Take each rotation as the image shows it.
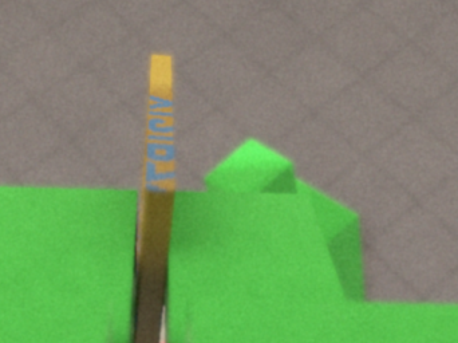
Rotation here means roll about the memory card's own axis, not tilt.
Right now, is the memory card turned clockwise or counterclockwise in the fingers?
Clockwise
